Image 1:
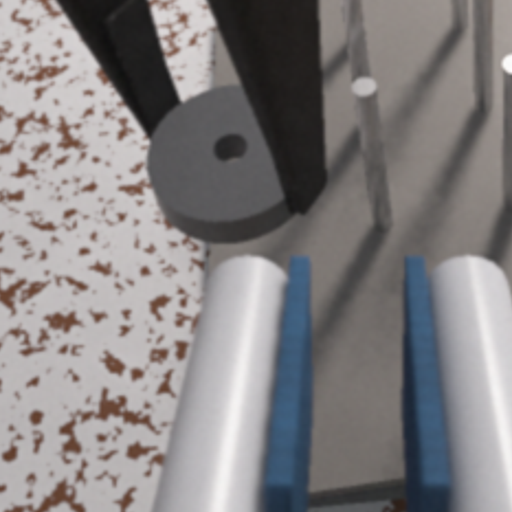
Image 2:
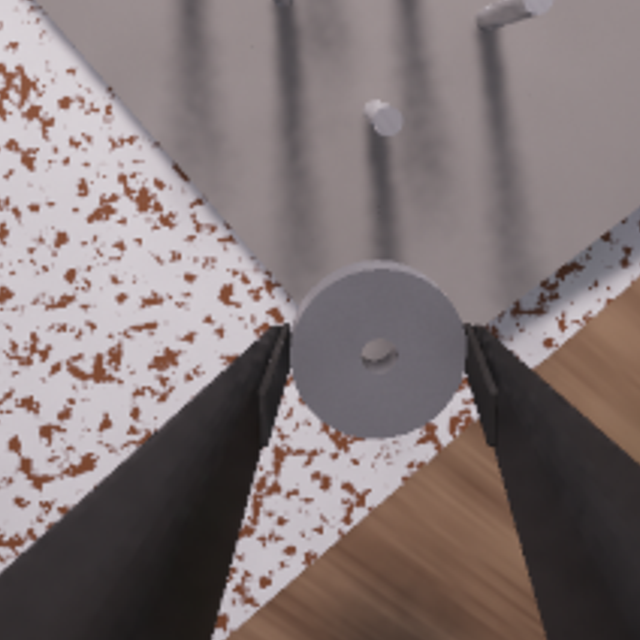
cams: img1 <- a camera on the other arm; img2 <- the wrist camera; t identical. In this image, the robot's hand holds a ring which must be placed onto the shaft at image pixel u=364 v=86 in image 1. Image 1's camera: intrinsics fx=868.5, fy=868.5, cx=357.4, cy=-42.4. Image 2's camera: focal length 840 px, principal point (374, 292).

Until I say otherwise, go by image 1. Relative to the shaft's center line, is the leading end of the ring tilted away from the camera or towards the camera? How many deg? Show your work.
Leading end at (235, 171)
10 mm back along its center line: (229, 142)
If it were straight, that would be at (226, 141)
The difference has a component of 1.4 px towards the camera
At about 3.77 px/mm, that's 1.4 / 3.77 = 0.4 mm
Its tail end leans asin(0.4 / 10) = 2° that way, so its leading end points away from the camera
=> away, 2 degrees
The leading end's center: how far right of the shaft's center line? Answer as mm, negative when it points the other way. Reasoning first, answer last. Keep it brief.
Leading end at (235, 171), shaft at (364, 86)
Gap along the axis ≈ 14.1 mm
Pushed straight on, it lands at (247, 211)
Its miss has a component of 139.0 px left
Scale that way ≈ 4.25 px/mm
Offset = 139.0 / 4.25 = 32.7 mm
=> -32.7
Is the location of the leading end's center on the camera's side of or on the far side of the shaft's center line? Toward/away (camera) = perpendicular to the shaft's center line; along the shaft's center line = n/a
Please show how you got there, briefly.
Leading end at (235, 171), shaft at (364, 86)
Gap along the axis ≈ 14.1 mm
Pushed straight on, it lands at (247, 211)
Its miss has a component of 95.0 px towards the camera
Scale that way ≈ 3.32 px/mm
Offset = 95.0 / 3.32 = 28.6 mm
=> camera's side
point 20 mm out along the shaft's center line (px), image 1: (356, 29)
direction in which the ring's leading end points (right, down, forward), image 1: [0.04, 0.76, 0.65]
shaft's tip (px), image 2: (388, 121)
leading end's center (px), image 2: (374, 343)
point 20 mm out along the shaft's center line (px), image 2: (395, 126)
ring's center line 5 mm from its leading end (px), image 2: (377, 350)
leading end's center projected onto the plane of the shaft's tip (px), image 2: (371, 324)
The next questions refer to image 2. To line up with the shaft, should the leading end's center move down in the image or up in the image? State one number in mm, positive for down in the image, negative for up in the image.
-43.3
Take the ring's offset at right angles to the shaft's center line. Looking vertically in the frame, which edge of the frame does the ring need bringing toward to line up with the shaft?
The top edge
